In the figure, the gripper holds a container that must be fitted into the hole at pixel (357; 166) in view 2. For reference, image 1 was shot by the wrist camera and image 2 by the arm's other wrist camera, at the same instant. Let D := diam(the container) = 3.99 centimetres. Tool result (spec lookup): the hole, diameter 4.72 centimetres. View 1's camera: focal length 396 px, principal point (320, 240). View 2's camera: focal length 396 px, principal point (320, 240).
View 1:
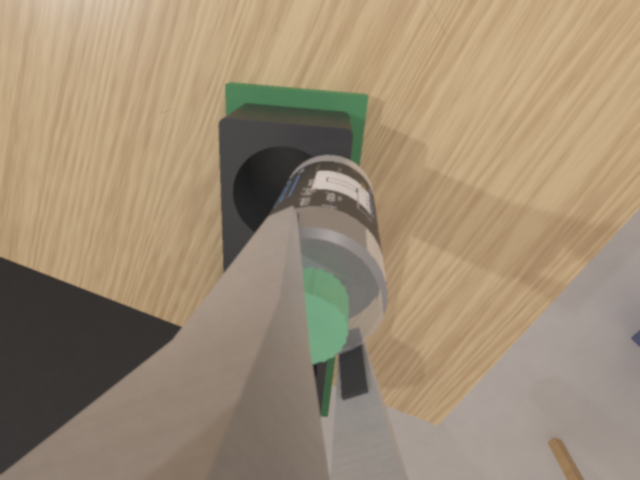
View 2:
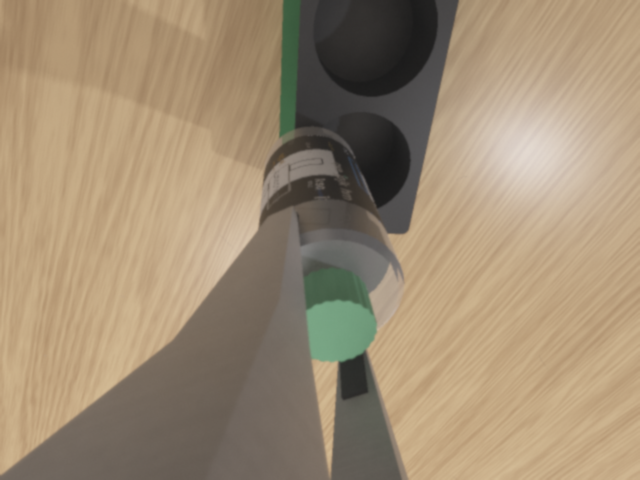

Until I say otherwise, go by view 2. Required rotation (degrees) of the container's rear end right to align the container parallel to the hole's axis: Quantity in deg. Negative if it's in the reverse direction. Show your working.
Leading end at (310, 170)
50 mm back along its center line: (319, 228)
If it were straight, that would be at (312, 223)
The difference has a component of 5.1 px right
At about 3.01 px/mm, that's 5.1 / 3.01 = 1.7 mm
Its rear end leans asin(1.7 / 50) = 2° that way, so its leading end points left
Answer: -2
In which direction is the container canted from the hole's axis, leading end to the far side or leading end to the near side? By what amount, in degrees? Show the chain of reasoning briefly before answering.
If it were straight, the container would be seen about 20° from end-on
It's seen about 23° from end-on
Its rear end leans 23 - 20 = 3° to the far side, so its leading end points to the near side
Answer: Near side, 3°
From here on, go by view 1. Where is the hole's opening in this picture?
(283, 197)
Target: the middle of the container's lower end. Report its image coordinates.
(329, 198)
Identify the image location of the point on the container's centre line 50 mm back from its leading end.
(320, 243)
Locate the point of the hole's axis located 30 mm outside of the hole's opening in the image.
(274, 223)
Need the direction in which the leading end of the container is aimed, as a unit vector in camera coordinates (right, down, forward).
[0.08, -0.41, 0.91]
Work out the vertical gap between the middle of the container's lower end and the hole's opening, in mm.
2.4 mm
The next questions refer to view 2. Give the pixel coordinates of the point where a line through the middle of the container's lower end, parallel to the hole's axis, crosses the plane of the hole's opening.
(310, 168)
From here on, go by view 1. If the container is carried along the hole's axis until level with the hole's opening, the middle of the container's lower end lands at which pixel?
(329, 196)
